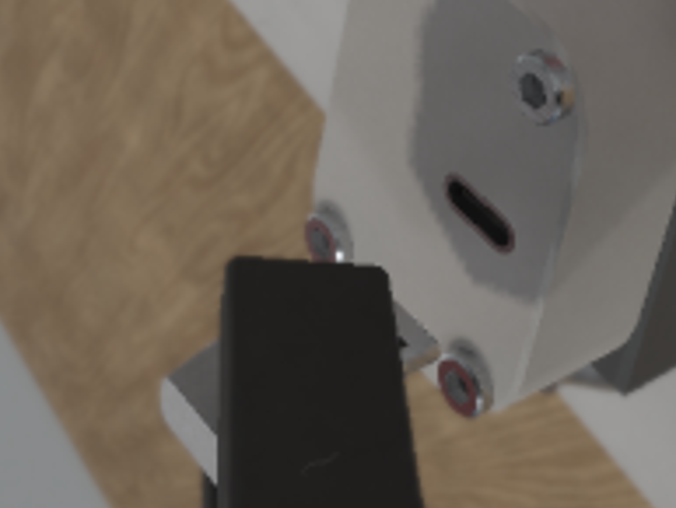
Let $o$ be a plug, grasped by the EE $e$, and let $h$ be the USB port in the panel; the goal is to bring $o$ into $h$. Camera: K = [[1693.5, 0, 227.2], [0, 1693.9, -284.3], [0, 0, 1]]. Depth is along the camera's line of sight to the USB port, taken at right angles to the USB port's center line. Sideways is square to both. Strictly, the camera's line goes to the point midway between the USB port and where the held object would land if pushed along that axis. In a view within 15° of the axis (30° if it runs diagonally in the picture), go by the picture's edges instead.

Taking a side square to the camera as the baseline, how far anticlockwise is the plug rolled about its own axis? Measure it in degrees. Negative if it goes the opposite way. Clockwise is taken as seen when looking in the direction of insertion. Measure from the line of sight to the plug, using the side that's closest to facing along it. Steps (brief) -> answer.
Across its tip, its midline runs from (385, 298) to (442, 354)
Square to the camera, that would run from (392, 284) to (433, 368)
So it's rolled about 36° anticlockwise
Final answer: 36

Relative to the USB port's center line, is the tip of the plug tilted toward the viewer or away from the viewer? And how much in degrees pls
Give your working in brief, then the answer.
Tip at (413, 325)
20 mm back along its center line: (239, 416)
If it were straight, that would be at (241, 407)
The difference has a component of 5.5 px away from the viewer
At about 5.41 px/mm, that's 5.5 / 5.41 = 1.0 mm
Its rear end leans asin(1.0 / 20) = 3° that way, so its tip points toward the viewer
Final answer: toward, 3°

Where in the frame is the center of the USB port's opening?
(478, 213)

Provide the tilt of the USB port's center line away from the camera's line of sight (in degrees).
53°

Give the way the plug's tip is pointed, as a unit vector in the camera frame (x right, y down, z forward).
[0.82, -0.20, 0.53]

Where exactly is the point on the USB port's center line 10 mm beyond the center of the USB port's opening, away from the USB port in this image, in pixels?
(401, 246)

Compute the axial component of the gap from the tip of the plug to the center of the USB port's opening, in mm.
10.8 mm

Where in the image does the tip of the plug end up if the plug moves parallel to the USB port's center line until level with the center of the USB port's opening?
(496, 286)

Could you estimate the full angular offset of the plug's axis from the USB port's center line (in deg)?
3°
